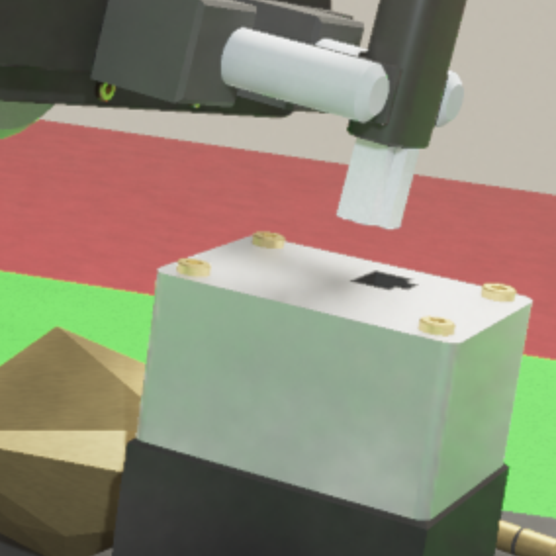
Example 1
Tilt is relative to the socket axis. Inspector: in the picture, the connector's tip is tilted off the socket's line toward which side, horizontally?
Left
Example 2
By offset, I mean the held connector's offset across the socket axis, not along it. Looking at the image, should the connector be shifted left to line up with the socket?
No
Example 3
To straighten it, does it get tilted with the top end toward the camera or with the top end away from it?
Top toward
